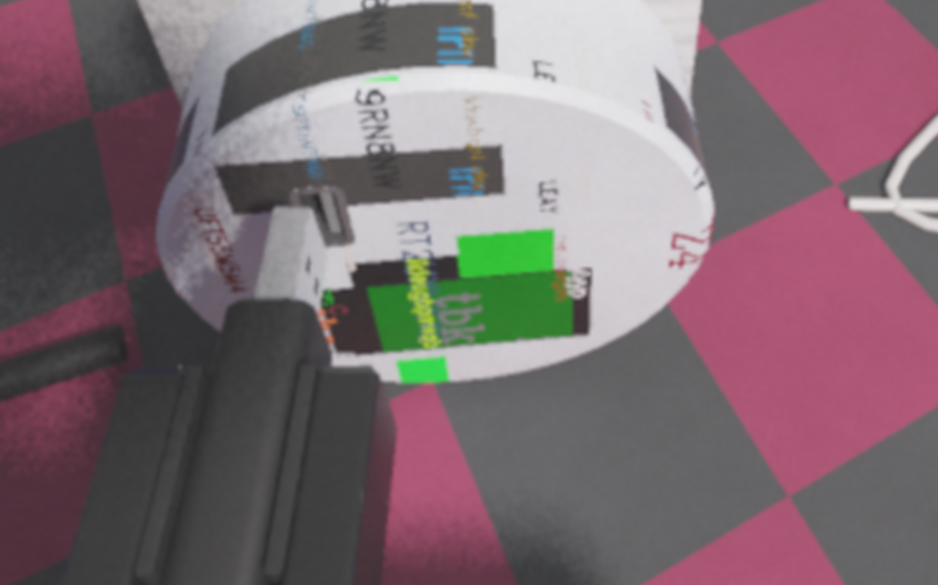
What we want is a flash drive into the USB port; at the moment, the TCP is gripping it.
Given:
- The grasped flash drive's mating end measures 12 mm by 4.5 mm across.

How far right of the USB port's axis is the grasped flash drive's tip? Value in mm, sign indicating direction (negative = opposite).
-2.6
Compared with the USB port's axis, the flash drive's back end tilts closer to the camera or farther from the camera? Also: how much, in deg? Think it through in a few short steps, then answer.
Leading end at (301, 232)
30 mm back along its center line: (248, 502)
If it were straight, that would be at (269, 495)
The difference has a component of 8.4 px farther from the camera
At about 3.87 px/mm, that's 8.4 / 3.87 = 2.2 mm
Its back end leans asin(2.2 / 30) = 4° that way, so its leading end points closer to the camera
Answer: 4° farther
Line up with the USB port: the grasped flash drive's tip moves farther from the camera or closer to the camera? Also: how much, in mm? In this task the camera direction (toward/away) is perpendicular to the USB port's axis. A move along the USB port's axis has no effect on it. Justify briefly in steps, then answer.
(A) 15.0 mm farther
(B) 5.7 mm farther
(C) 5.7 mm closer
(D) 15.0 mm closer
Leading end at (301, 232), USB port at (323, 218)
Gap along the axis ≈ 11.8 mm
Pushed straight in, it lands at (311, 152)
Its miss has a component of 65.0 px closer to the camera
Scale that way ≈ 4.34 px/mm
Offset = 65.0 / 4.34 = 15.0 mm
Answer: A
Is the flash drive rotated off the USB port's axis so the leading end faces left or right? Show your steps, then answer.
Leading end at (301, 232)
30 mm back along its center line: (248, 502)
If it were straight, that would be at (269, 495)
The difference has a component of 20.5 px left
At about 10.35 px/mm, that's 20.5 / 10.35 = 2.0 mm
Its back end leans asin(2.0 / 30) = 4° that way, so its leading end points right
Answer: Right
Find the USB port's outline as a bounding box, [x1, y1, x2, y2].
[297, 191, 348, 244]
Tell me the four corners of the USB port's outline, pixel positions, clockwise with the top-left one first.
(297, 194), (334, 191), (348, 241), (313, 244)
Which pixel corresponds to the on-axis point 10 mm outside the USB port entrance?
(316, 283)
